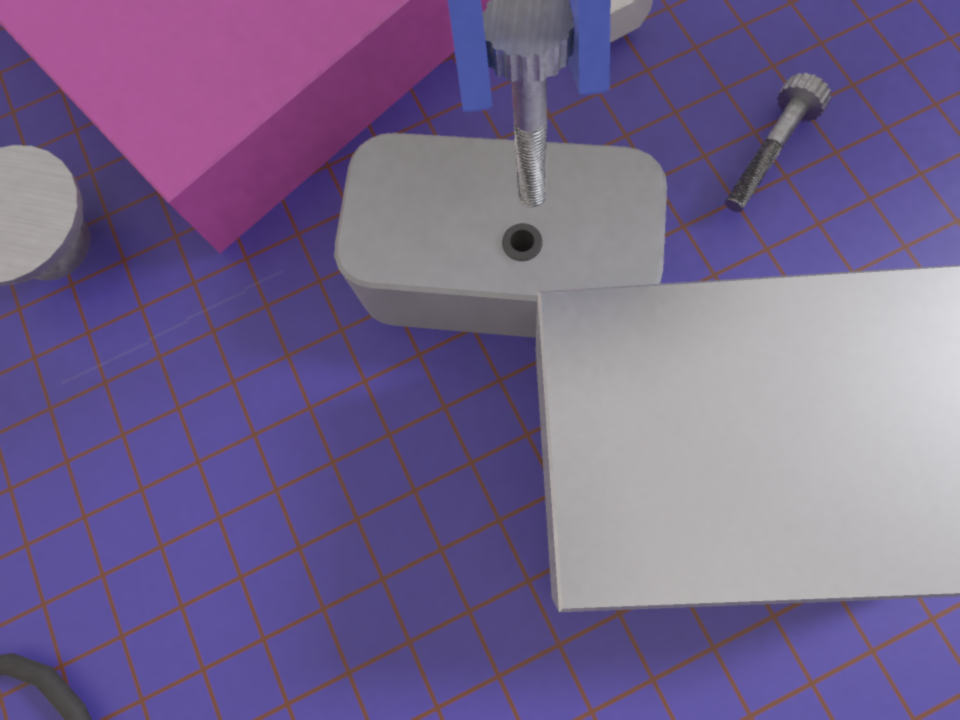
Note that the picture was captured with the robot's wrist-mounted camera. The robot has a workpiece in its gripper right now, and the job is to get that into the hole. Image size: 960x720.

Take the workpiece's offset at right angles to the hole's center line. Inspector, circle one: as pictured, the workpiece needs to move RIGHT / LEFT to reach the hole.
Left

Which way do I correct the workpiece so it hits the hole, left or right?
left

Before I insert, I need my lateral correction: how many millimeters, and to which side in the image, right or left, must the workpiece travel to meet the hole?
2.0 mm, left

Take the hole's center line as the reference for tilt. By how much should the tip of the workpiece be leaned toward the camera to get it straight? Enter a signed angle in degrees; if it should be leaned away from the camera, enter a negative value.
-6°

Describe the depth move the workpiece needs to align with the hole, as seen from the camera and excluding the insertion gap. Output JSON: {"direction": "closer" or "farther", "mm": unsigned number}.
{"direction": "farther", "mm": 4.2}

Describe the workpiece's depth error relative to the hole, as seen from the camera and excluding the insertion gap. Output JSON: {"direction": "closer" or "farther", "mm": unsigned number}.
{"direction": "closer", "mm": 4.2}
